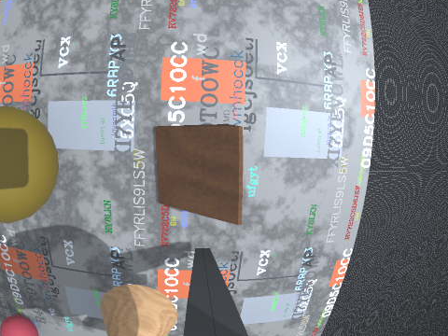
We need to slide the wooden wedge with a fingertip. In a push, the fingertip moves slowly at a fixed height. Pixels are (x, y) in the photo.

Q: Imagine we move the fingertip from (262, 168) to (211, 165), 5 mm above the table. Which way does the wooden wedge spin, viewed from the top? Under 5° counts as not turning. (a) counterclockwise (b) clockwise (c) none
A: c
